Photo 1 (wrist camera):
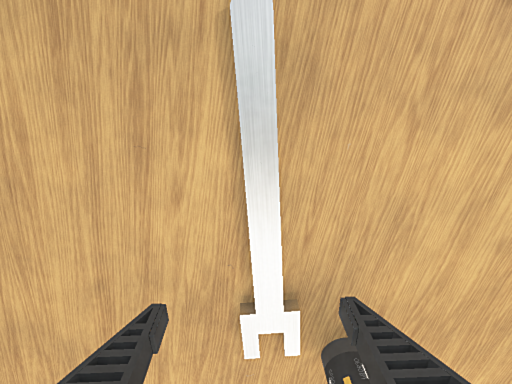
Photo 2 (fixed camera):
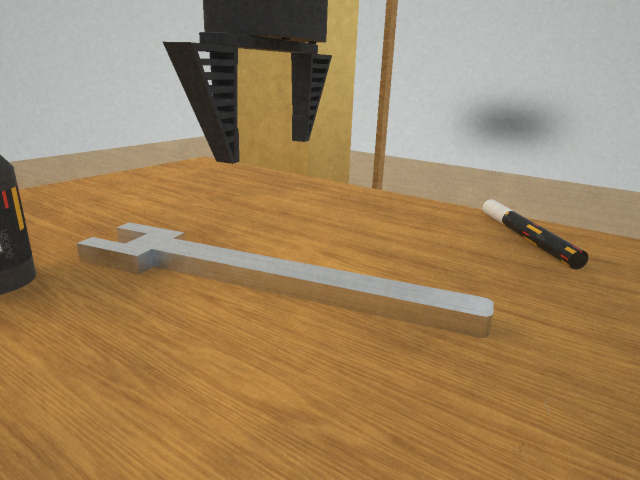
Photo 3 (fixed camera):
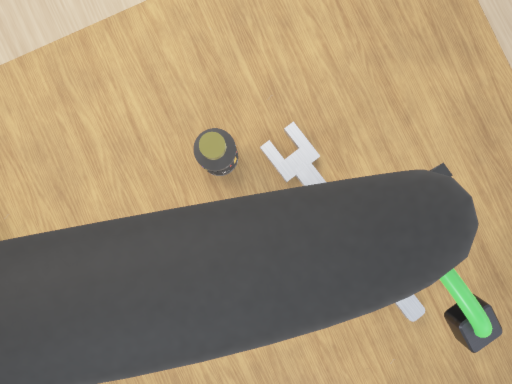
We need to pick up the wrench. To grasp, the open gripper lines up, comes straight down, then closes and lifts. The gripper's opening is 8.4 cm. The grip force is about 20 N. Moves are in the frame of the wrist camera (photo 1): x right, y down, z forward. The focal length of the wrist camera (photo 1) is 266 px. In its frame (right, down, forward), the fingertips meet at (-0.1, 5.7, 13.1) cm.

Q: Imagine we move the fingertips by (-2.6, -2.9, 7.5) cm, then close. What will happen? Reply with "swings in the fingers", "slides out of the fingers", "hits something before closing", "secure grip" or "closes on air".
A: hits something before closing
